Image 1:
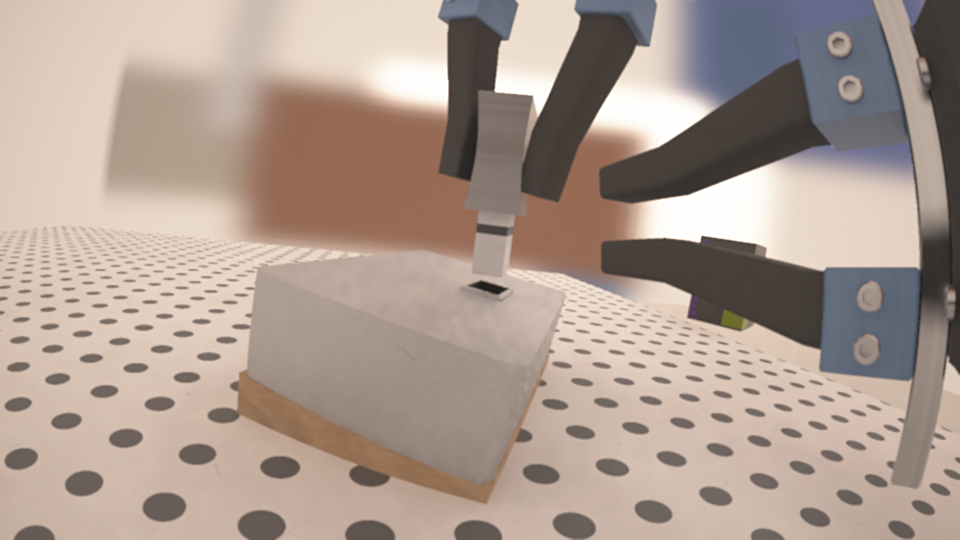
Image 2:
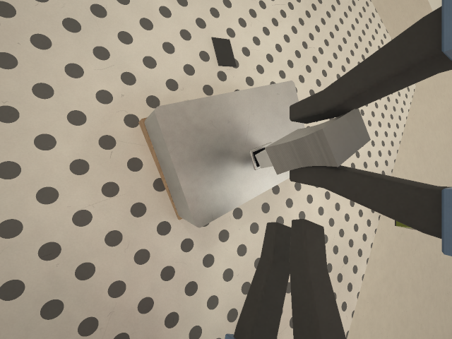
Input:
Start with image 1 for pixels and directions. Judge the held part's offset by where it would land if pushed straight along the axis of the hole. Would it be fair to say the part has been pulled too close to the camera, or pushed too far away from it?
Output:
pulled
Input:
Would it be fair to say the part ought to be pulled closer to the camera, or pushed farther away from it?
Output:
pushed
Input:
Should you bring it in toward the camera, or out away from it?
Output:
Out away from it
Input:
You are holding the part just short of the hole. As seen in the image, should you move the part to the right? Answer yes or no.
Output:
Yes
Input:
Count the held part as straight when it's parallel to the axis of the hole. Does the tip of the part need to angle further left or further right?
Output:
Further left
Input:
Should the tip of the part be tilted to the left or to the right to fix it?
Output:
The tip should be tilted to the left.
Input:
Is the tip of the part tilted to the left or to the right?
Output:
The tip is tilted to the right.
